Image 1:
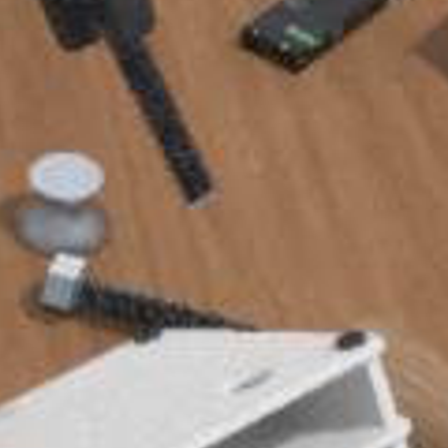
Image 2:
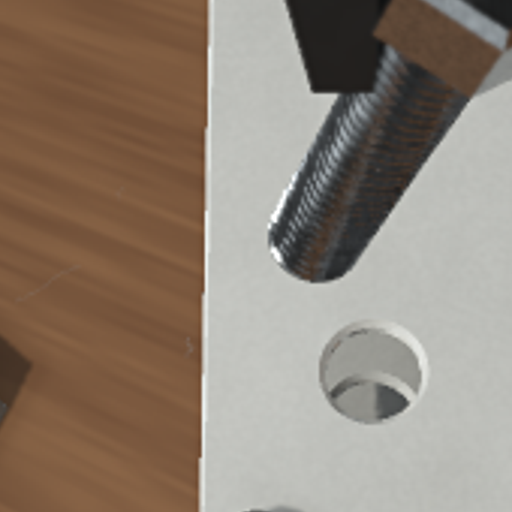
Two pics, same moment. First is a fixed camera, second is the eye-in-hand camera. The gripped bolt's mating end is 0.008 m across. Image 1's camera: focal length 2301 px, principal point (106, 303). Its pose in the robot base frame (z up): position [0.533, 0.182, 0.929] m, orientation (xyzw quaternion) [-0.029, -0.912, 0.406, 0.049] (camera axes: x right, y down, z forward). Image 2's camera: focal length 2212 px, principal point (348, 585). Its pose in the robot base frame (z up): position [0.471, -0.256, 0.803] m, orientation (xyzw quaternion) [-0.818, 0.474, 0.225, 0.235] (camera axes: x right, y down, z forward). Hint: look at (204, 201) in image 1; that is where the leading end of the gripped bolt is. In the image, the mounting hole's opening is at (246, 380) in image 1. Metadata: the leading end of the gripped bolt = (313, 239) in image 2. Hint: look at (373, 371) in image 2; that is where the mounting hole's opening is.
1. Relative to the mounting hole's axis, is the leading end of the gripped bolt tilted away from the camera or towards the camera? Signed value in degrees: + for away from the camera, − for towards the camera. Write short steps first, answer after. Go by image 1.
If it were straight, the gripped bolt would be seen about 79° from end-on
It's seen about 91° from end-on
Its tail end leans 91 - 79 = 12° away from the camera, so its leading end points towards the camera
So: -12
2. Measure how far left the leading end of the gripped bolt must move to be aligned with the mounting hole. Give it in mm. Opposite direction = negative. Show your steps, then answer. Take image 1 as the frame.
Leading end at (204, 201), mounting hole at (246, 380)
Gap along the axis ≈ 35.3 mm
Pushed straight in, it lands at (263, 381)
Its miss has a component of 16.2 px right
Scale that way ≈ 5.44 px/mm
Offset = 16.2 / 5.44 = 3.0 mm
So: 3.0
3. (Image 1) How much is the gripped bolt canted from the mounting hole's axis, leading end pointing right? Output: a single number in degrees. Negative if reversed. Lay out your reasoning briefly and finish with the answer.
Leading end at (204, 201)
30 mm back along its center line: (130, 51)
If it were straight, that would be at (152, 43)
The difference has a component of 22.9 px left
At about 5.6 px/mm, that's 22.9 / 5.6 = 4.1 mm
Its tail end leans asin(4.1 / 30) = 8° that way, so its leading end points right
So: 8
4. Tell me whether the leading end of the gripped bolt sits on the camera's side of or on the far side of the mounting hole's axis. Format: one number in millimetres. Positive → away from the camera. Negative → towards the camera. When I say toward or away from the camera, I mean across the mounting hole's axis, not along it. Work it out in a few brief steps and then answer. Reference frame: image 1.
Image 1: leading end at (204, 201), mounting hole at (246, 380)
Image 2: leading end at (313, 239), mounting hole at (373, 371)
Let g be the gap along the axis, d the offset away from image 1's camera, and s the offset to the right in image 1
s ≈ 3.0 mm
In image 1 it looks 33.0 mm out along the axis: 0.97 g + 0.26 d = 33.0
In image 2 it looks -5.2 mm across the axis (right is positive): 0.85 d - 0.53 s = -5.2
Solving: g = 35.2 mm, d = -4.2 mm
So: -4.2
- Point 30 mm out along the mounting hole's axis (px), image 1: (196, 229)
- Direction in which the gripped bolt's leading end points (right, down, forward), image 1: [0.44, 0.90, 0.01]
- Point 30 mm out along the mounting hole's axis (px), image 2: (377, 261)
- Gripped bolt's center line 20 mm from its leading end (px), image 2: (375, 140)
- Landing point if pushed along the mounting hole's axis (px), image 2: (319, 372)
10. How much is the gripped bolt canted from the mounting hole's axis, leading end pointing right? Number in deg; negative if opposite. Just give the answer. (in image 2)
-14
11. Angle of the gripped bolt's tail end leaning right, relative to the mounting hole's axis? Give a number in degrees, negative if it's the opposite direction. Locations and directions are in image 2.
14
